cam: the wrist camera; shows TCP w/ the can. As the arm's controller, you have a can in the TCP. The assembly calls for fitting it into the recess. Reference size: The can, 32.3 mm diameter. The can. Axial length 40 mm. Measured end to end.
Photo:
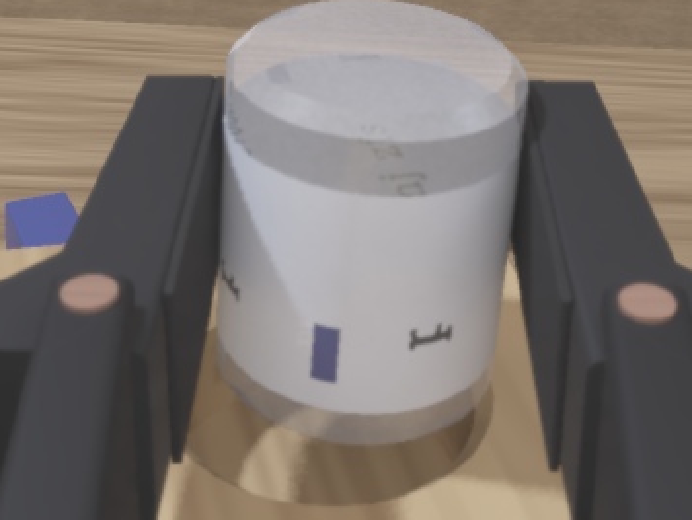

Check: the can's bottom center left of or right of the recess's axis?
right
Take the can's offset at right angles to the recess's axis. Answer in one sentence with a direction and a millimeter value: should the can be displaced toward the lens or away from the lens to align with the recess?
It should be displaced 3.5 mm toward the lens.
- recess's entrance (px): (323, 379)
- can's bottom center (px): (353, 361)
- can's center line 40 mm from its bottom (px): (379, 52)
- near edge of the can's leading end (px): (348, 445)
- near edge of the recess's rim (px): (313, 491)
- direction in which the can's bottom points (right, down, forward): [-0.07, 0.94, 0.35]
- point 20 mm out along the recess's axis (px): (334, 230)
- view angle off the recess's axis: 51°
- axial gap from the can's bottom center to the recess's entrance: 0.1 mm
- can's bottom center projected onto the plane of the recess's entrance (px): (353, 362)
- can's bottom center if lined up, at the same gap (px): (323, 378)
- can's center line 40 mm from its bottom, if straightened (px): (379, 52)
